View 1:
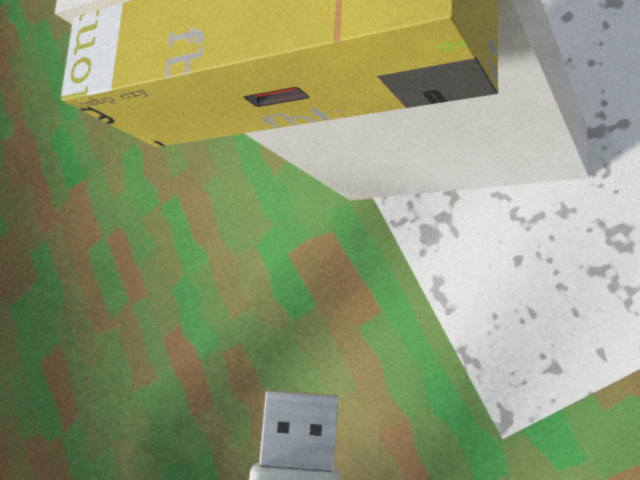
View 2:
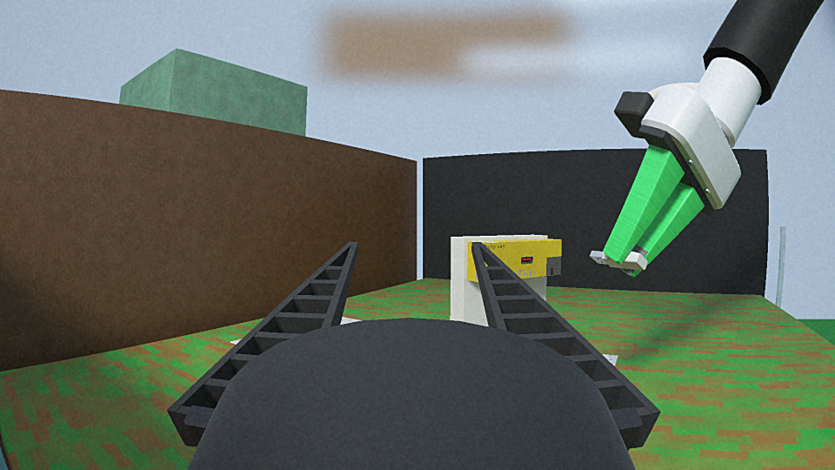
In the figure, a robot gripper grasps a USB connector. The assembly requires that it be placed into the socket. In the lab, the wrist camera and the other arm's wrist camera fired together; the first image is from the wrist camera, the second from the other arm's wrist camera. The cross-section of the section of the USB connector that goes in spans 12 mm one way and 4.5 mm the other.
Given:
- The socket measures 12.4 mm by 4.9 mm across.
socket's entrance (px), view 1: (276, 97)
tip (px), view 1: (302, 392)
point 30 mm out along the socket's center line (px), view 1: (265, 240)
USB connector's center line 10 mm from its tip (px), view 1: (297, 455)
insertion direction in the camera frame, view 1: [0.06, -0.97, 0.23]
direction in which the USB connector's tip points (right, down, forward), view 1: [0.08, -0.97, 0.22]
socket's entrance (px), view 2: (527, 260)
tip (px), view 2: (594, 257)
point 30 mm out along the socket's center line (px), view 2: (554, 263)
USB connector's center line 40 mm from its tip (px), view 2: (640, 261)
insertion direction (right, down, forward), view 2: [-0.47, -0.04, 0.88]
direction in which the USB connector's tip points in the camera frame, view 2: [-0.46, -0.04, 0.89]
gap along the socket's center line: 58.4 mm
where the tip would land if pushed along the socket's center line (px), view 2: (539, 251)
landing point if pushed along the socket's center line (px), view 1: (321, 72)
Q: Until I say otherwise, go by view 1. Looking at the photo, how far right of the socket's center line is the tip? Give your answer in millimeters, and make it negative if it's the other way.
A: 8.5
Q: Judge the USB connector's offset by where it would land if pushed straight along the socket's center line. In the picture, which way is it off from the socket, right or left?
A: right
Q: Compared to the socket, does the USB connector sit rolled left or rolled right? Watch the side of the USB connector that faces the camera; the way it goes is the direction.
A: right
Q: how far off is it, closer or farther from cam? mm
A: closer, 12.6 mm
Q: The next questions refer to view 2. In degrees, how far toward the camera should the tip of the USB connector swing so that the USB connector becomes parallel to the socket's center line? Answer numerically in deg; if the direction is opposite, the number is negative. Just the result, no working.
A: 1
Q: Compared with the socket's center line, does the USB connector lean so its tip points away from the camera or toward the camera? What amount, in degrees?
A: away, 1°
